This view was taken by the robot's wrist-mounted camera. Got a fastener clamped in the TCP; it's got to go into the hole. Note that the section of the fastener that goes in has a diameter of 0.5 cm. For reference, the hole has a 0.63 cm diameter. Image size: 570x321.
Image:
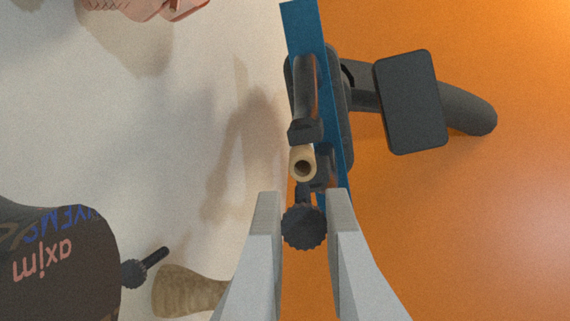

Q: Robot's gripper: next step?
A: It's lined up and straight, so push it straight in.

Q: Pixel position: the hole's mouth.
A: x=302, y=168

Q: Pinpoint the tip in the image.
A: x=302, y=189

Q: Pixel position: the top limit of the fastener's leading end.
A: x=302, y=182

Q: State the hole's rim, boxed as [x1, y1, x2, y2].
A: [293, 160, 311, 177]

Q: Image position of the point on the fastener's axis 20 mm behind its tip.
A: x=303, y=210

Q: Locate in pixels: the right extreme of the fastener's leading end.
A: x=310, y=189

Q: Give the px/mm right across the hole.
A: 2.8

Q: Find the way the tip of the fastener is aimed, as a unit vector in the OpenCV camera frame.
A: [0.02, -0.24, 0.97]

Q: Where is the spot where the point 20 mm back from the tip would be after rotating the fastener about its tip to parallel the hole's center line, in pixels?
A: x=303, y=210

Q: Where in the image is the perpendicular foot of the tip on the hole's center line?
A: x=303, y=189

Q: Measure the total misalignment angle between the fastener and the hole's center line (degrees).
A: 0
